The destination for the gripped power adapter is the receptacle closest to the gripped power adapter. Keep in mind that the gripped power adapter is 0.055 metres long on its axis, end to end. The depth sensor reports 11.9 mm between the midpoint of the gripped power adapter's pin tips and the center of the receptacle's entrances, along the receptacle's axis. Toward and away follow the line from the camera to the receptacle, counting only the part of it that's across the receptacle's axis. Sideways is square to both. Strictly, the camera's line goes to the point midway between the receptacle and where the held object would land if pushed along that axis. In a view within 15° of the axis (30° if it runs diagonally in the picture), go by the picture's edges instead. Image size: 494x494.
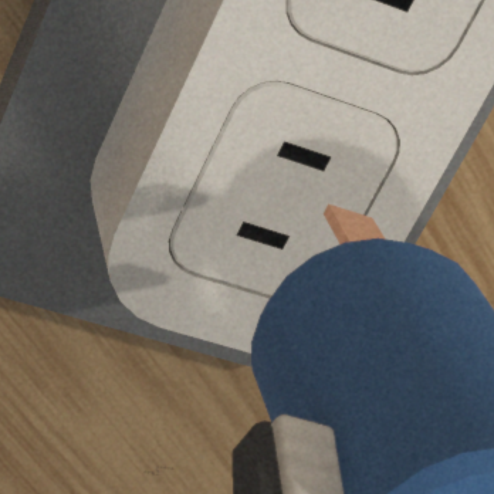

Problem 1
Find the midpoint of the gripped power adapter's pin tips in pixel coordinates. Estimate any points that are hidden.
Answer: (324, 255)

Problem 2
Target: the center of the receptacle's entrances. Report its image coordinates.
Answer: (283, 196)

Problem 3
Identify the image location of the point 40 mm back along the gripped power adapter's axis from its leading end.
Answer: (434, 465)

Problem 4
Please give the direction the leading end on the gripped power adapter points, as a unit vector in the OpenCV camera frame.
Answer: [-0.12, -0.44, 0.89]

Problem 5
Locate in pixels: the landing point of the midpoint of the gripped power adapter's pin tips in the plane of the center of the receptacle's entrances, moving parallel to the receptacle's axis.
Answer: (300, 210)

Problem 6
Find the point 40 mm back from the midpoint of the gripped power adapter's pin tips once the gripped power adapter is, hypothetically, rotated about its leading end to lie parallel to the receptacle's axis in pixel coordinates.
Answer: (432, 465)

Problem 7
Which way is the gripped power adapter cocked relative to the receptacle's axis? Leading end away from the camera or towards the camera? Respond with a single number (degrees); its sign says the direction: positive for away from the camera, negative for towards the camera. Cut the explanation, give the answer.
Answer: 0

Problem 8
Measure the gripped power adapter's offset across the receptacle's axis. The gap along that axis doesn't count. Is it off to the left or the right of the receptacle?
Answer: right

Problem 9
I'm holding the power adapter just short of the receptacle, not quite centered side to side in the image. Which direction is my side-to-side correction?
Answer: Leftward.

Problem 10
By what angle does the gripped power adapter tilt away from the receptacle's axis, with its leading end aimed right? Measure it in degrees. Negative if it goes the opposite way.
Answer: 0

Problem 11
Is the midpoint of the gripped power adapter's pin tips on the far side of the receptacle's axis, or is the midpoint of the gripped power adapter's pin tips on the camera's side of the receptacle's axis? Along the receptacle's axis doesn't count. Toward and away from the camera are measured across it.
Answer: Far side

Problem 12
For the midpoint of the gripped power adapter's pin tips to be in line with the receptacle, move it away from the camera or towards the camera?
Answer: Towards
